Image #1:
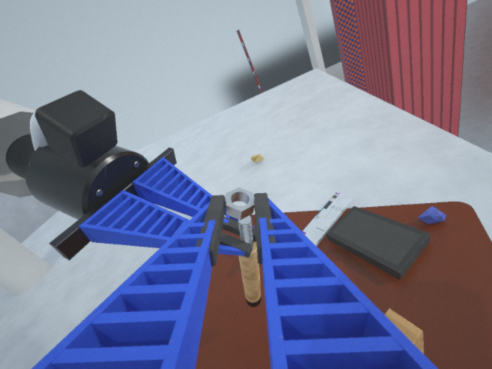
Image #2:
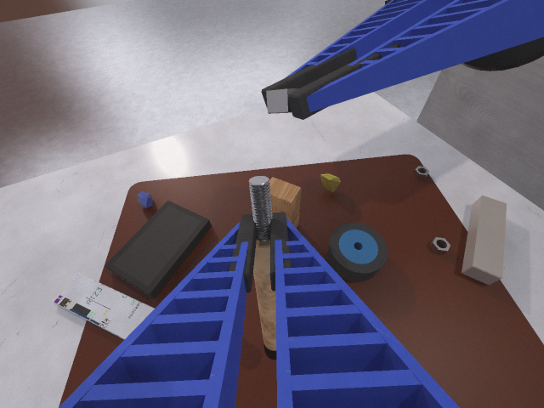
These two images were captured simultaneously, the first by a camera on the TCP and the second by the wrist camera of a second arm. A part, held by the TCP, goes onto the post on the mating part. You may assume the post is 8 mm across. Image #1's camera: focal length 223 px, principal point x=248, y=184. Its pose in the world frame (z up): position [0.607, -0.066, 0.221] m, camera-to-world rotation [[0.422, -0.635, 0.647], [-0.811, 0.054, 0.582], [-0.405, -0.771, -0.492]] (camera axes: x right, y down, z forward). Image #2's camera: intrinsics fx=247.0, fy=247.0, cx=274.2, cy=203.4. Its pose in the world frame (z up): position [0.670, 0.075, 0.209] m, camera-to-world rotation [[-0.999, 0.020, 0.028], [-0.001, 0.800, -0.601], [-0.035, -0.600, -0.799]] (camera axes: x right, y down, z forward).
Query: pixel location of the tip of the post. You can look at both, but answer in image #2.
x=259, y=179
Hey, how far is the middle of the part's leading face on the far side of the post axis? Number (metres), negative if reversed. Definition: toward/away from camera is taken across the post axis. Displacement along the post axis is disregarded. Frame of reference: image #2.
+0.0038
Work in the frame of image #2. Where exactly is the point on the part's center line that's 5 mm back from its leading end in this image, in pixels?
x=286, y=96
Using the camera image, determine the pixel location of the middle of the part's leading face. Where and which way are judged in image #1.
x=239, y=208
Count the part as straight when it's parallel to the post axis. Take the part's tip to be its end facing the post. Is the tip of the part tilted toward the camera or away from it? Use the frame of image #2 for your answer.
toward
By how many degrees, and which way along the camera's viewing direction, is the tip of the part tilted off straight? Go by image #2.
9° toward the camera
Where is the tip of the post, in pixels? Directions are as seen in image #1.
x=244, y=219
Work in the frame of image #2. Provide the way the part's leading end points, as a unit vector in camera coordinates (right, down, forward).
[0.06, 0.93, 0.37]
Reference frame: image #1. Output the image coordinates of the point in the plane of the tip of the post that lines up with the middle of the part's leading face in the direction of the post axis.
x=242, y=236
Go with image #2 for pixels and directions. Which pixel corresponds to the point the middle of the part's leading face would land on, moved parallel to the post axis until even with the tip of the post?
x=288, y=173
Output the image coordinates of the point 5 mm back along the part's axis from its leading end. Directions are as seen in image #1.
x=239, y=201
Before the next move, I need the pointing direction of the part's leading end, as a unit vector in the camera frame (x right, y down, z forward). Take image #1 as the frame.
[-0.09, 0.71, 0.70]
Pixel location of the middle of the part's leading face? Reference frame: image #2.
x=286, y=112
